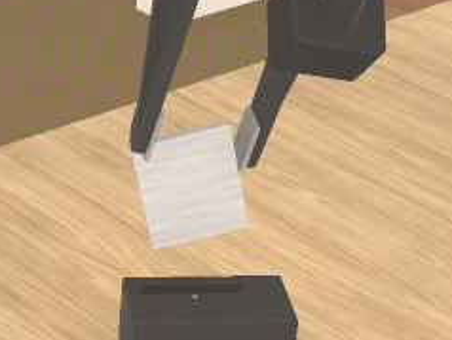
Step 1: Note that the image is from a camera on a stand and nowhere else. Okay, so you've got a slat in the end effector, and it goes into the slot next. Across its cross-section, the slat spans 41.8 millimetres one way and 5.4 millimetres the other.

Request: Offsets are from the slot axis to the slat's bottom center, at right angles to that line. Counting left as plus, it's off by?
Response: -1 mm
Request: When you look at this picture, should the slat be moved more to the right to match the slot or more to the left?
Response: left
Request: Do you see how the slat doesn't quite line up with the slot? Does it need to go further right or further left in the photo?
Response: It needs to go further left.
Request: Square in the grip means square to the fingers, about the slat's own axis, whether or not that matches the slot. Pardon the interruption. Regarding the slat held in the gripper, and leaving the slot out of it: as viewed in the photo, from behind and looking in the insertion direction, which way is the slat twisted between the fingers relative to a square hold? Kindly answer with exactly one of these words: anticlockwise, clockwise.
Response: clockwise
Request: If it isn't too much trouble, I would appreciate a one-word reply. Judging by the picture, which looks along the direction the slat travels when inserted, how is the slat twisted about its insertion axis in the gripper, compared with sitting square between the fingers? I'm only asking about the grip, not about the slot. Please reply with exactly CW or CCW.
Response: CW
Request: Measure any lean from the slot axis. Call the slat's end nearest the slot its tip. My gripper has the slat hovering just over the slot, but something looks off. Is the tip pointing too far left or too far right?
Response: Too far right.
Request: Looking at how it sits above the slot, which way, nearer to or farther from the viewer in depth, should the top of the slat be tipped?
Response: Toward the viewer
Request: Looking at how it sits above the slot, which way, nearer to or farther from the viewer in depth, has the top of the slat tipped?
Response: Away from the viewer
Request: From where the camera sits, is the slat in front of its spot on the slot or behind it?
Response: behind
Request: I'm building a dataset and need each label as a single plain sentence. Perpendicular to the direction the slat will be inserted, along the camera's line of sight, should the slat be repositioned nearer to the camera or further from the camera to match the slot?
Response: It should be repositioned nearer to the camera.
